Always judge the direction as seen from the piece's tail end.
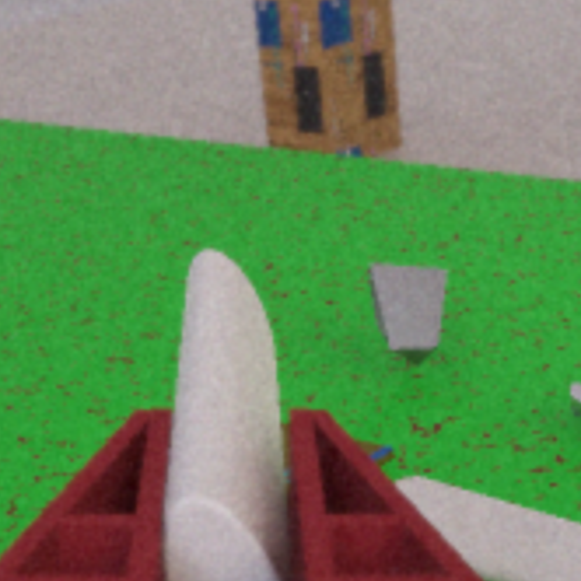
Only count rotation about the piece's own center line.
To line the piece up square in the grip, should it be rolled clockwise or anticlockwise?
Clockwise

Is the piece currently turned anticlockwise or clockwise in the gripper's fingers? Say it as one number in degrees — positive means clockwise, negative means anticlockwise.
-19
